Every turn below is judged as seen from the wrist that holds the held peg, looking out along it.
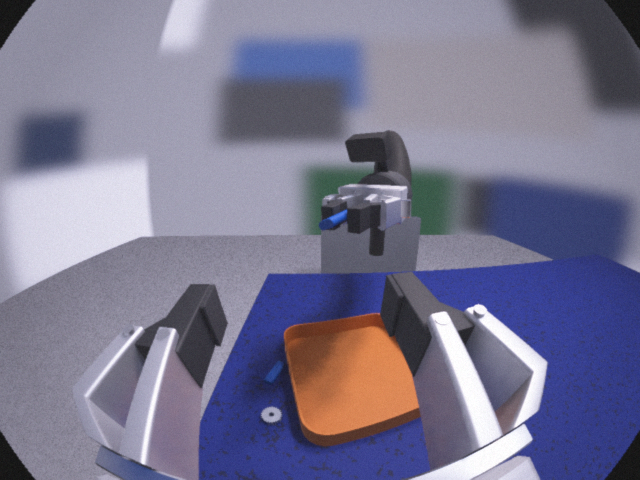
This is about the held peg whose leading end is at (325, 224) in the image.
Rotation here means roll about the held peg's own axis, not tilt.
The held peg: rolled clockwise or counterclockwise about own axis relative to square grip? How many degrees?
Clockwise, 24°

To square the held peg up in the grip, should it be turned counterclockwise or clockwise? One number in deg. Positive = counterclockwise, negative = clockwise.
24
